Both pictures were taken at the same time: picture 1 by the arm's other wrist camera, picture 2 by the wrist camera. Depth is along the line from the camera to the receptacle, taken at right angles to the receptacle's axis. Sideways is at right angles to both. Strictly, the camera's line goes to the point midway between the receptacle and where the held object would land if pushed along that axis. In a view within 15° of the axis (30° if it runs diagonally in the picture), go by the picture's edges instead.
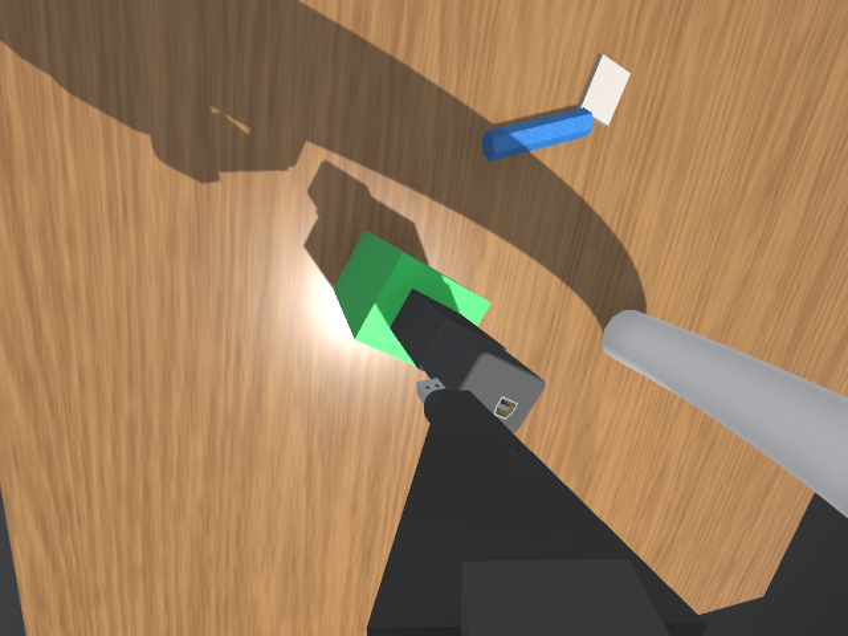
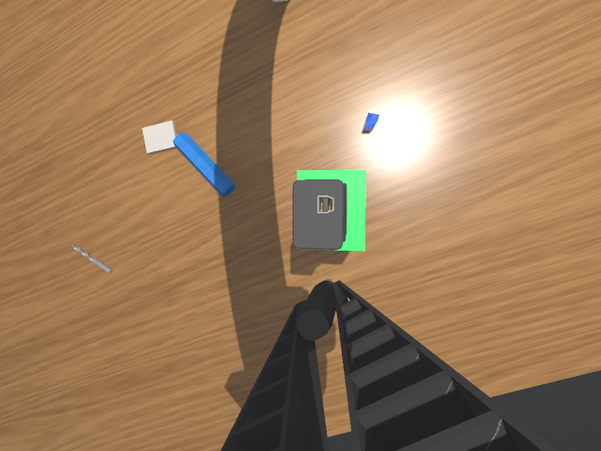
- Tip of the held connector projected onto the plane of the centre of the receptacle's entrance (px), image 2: (329, 282)
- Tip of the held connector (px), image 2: (328, 286)
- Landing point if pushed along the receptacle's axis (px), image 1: (420, 378)
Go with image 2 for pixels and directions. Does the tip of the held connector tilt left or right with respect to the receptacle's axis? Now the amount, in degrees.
Right, 1 degree
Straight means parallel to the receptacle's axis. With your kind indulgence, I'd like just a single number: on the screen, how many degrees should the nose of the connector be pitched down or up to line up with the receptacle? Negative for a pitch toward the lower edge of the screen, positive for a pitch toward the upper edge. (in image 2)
+2°
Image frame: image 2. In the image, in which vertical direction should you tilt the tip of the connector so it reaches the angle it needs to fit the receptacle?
Up
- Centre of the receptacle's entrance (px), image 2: (325, 204)
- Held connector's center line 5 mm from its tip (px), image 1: (431, 395)
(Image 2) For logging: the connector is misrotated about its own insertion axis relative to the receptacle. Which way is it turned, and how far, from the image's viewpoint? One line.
counterclockwise 33 degrees
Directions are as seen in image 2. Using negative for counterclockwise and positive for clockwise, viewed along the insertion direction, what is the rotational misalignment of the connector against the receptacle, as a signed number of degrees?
-33°
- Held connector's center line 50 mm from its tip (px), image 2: (313, 323)
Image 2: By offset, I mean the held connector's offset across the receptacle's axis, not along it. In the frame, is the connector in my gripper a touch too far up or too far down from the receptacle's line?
down
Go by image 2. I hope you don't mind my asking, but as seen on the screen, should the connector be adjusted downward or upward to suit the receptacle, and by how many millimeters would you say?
Upward, 42.8 mm
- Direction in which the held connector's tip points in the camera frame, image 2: [0.20, -0.05, 0.98]
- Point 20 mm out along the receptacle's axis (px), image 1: (530, 435)
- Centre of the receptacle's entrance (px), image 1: (505, 408)
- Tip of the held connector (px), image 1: (426, 388)
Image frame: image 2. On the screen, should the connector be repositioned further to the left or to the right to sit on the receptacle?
It should be repositioned further to the left.
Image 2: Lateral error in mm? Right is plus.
2.3 mm
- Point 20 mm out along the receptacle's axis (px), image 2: (322, 204)
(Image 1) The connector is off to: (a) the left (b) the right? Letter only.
a
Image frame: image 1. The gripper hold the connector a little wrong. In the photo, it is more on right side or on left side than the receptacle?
Left side
